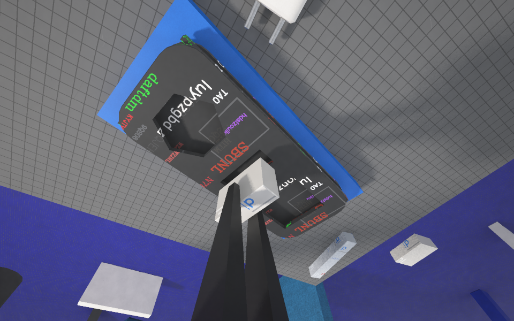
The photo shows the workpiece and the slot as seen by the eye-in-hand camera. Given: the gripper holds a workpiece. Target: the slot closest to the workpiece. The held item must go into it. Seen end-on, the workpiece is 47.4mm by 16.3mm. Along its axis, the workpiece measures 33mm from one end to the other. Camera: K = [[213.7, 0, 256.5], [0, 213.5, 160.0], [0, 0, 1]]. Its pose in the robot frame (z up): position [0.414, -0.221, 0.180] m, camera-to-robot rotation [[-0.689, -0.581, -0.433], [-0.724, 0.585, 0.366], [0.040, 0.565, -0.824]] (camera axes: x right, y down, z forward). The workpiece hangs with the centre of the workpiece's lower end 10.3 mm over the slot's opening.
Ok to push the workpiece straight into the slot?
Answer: Yes. It's lined up and straight, so slide it straight in.
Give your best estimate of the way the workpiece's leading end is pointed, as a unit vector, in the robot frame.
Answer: [0.00, 0.00, -1.00]
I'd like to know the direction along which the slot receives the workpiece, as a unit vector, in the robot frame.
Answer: [0.00, 0.00, -1.00]
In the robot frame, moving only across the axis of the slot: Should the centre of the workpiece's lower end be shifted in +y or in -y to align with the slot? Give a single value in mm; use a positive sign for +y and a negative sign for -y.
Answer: 0.0
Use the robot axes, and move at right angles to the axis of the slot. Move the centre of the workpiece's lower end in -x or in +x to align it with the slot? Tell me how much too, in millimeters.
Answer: 0.0 mm
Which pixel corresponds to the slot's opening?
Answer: (246, 172)
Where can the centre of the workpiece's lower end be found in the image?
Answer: (246, 179)
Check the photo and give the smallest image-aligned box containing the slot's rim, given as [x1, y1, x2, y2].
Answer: [220, 149, 273, 192]
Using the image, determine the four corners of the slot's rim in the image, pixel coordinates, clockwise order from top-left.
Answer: (220, 182), (259, 149), (273, 161), (234, 192)
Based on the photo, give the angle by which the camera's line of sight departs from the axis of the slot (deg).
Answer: 37.6°
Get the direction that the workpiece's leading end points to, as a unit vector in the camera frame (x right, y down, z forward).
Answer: [-0.04, -0.56, 0.82]
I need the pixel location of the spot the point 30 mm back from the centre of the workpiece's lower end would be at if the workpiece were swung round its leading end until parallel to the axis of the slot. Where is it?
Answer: (245, 207)
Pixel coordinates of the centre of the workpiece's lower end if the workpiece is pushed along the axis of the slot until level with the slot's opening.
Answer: (246, 172)
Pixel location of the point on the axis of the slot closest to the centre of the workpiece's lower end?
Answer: (246, 179)
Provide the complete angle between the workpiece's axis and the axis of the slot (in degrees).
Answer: 0.1°
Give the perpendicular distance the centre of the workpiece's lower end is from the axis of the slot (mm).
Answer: 0.0 mm
